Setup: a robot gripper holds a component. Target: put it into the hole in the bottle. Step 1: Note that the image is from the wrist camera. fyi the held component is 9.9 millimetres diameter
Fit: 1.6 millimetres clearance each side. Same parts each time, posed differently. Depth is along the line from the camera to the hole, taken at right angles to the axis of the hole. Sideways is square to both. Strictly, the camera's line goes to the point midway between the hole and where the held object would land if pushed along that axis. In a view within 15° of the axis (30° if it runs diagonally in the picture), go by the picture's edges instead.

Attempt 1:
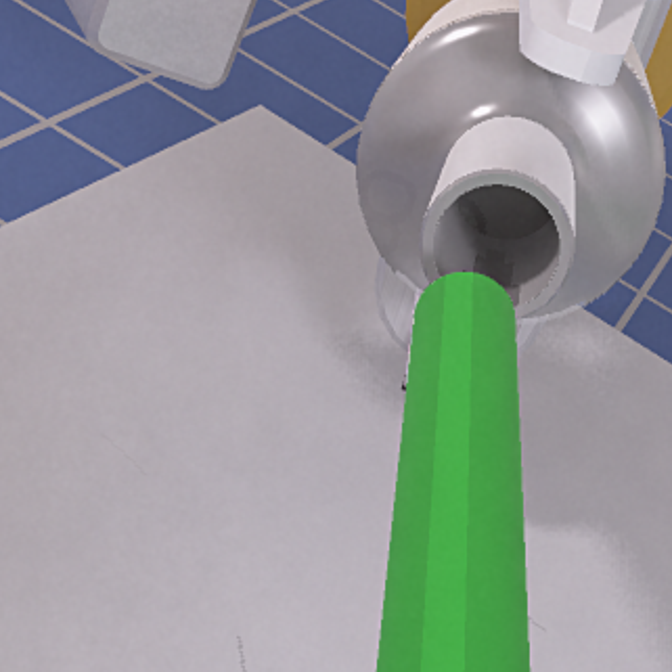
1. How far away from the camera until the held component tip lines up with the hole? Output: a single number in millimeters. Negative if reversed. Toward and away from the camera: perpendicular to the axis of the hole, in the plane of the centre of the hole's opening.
-4.5

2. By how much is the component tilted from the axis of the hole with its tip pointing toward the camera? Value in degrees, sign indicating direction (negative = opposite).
5.2

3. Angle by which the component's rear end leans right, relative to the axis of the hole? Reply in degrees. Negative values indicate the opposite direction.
4.0
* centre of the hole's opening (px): (496, 248)
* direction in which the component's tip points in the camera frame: [0.03, -0.53, 0.85]

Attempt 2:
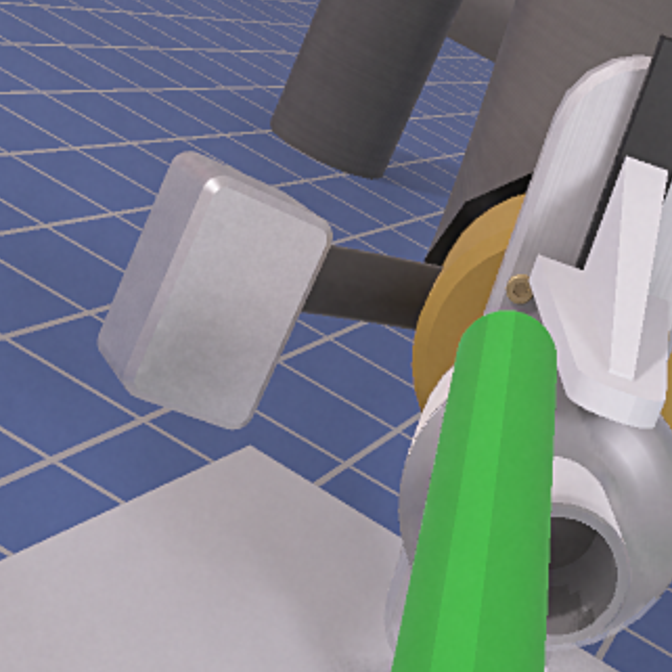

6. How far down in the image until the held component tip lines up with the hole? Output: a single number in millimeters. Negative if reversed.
24.1

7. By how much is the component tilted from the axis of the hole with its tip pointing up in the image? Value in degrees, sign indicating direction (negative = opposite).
15.2

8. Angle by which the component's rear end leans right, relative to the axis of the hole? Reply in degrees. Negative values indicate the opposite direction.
-2.8
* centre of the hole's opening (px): (556, 576)
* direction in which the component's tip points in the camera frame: [0.09, -0.48, 0.87]

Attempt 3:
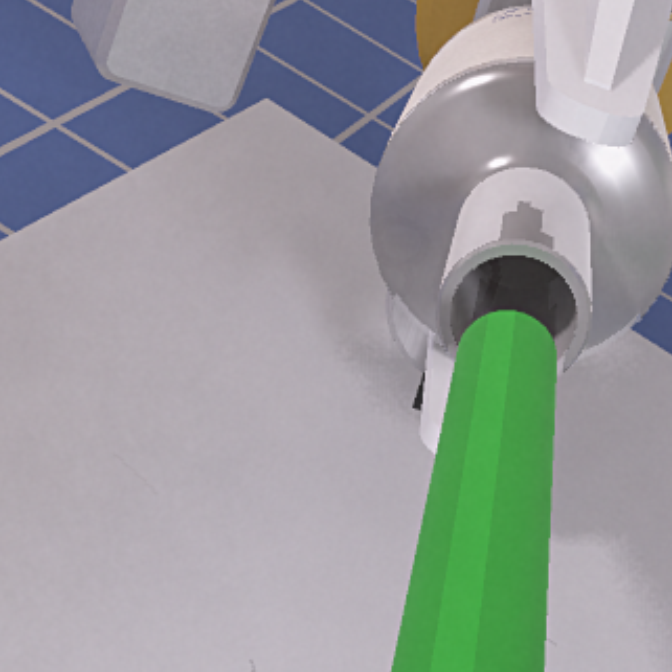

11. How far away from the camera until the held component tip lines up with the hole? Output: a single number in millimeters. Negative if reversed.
-1.6

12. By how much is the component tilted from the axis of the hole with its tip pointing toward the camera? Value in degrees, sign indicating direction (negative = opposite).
0.7

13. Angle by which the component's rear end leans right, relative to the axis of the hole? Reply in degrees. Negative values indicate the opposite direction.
-0.1
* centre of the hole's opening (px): (513, 317)
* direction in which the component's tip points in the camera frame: [0.09, -0.48, 0.87]

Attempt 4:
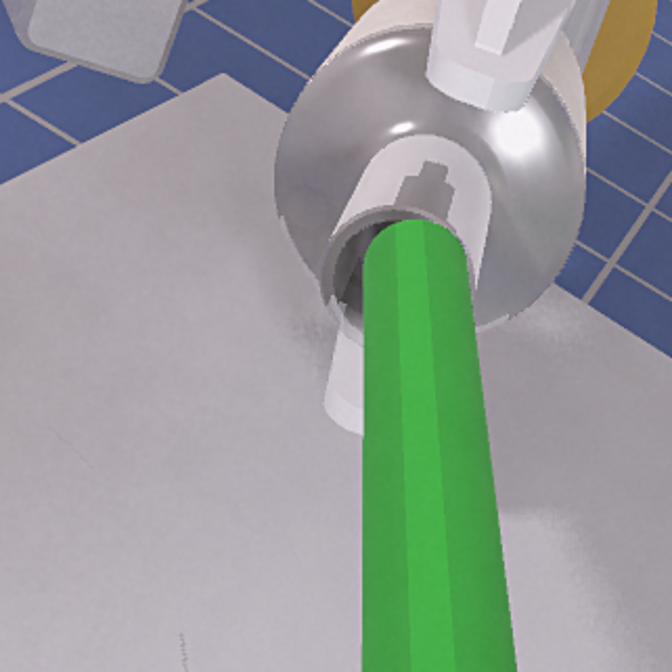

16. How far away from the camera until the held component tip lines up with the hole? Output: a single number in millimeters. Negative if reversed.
5.2

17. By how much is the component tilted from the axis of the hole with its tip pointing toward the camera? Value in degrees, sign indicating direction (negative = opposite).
5.3

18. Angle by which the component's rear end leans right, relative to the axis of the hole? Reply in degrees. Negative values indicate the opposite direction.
9.1
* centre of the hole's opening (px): (396, 283)
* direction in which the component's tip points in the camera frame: [-0.03, -0.59, 0.80]

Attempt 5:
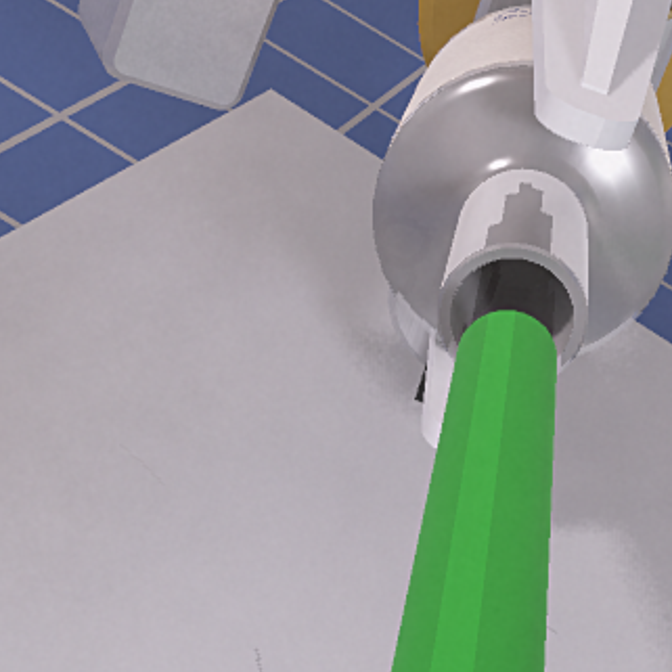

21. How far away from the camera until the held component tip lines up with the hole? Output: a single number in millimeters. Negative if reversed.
0.0

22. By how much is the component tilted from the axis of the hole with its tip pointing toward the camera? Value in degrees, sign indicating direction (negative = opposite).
0.0

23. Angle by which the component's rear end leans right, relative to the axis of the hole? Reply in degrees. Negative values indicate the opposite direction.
0.0
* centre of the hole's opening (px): (511, 318)
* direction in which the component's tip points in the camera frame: [0.09, -0.48, 0.87]

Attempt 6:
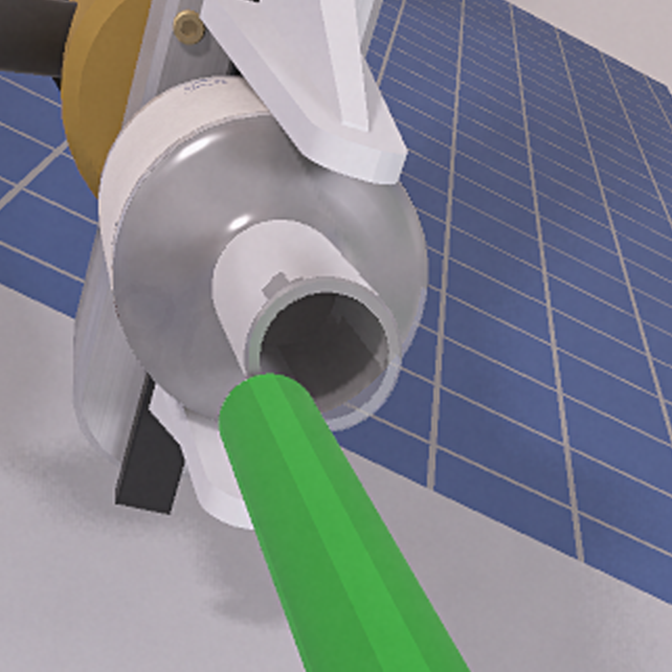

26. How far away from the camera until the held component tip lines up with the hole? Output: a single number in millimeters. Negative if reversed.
-2.5

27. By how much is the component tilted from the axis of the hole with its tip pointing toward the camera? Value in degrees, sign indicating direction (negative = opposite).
0.1

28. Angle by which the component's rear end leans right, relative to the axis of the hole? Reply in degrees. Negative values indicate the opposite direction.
0.2
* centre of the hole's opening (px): (324, 357)
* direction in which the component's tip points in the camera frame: [-0.24, -0.38, 0.89]

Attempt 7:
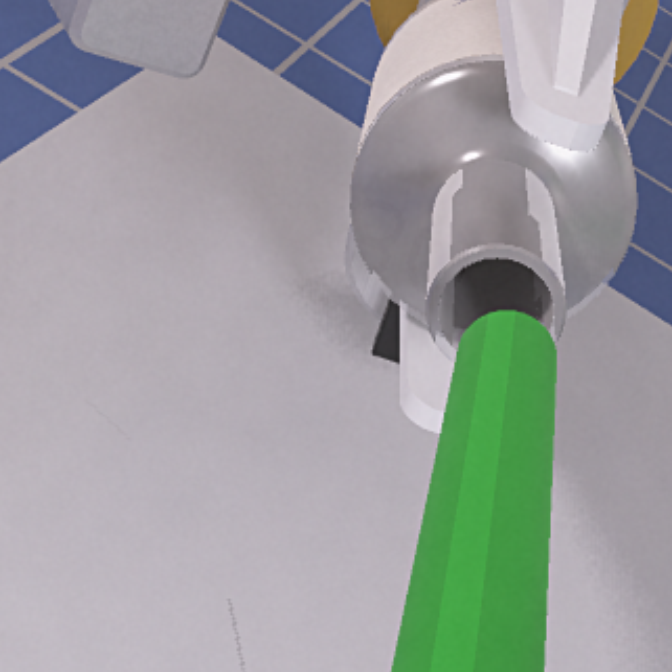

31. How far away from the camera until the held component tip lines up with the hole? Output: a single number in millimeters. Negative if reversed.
5.2

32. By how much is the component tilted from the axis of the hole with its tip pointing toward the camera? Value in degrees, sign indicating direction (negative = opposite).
-3.8

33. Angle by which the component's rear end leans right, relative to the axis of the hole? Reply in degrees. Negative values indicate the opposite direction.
-3.4
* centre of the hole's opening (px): (495, 312)
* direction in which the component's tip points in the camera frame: [0.09, -0.48, 0.87]

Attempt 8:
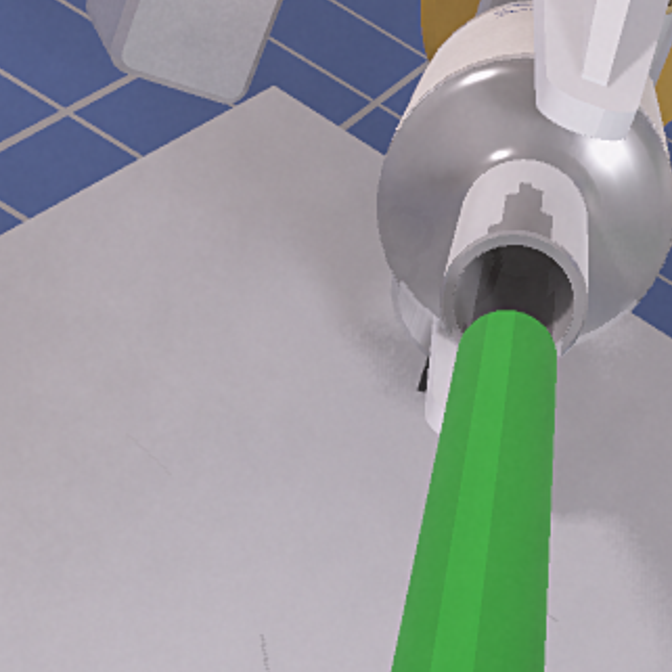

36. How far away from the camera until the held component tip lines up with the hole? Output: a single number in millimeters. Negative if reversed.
0.0

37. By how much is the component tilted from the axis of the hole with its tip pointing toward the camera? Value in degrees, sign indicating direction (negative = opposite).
0.0

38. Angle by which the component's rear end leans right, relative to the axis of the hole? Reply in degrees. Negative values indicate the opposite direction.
0.0
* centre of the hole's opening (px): (513, 304)
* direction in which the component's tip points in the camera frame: [0.09, -0.48, 0.87]
